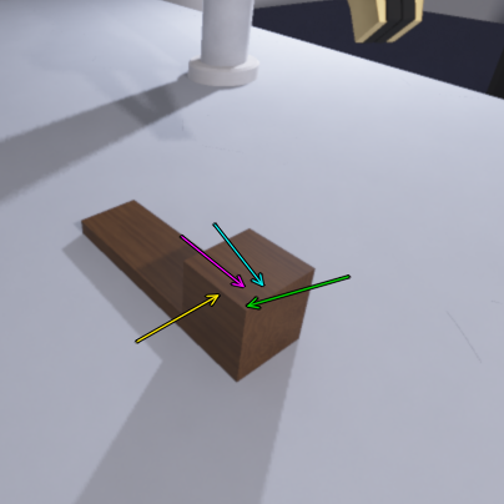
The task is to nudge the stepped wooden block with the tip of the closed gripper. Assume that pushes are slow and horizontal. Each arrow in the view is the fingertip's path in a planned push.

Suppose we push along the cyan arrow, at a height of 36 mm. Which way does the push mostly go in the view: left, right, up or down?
down

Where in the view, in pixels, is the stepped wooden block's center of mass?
(202, 279)

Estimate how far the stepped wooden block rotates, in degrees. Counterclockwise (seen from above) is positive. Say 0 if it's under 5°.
-26
